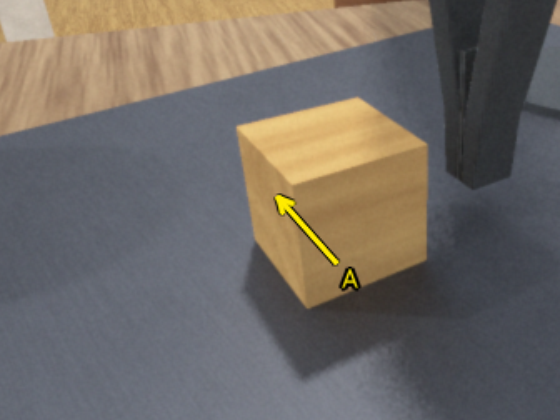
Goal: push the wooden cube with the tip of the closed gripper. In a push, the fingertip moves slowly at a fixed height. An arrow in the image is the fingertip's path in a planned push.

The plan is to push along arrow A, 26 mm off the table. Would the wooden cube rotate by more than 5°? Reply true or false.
true
